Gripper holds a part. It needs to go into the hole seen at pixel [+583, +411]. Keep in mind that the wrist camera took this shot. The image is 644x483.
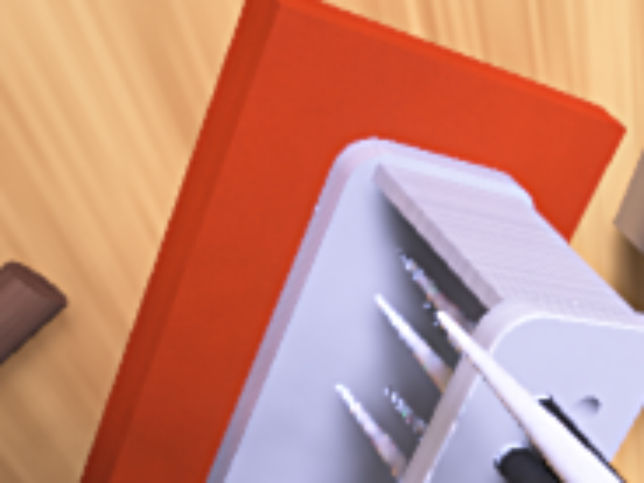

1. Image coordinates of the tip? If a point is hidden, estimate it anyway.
(439, 314)
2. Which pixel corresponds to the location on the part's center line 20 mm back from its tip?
(521, 405)
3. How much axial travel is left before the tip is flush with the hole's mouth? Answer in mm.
4.6 mm
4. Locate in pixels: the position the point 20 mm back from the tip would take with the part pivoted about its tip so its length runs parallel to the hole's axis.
(525, 414)
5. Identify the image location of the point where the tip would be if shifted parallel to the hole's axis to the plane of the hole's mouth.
(421, 293)
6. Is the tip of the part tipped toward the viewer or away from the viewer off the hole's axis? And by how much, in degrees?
5° away
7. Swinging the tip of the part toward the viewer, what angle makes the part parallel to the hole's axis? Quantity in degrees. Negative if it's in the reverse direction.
5
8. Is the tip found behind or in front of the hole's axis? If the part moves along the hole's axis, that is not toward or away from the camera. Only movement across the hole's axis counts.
In front
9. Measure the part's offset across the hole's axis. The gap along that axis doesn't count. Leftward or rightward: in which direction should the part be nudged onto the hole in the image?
Rightward
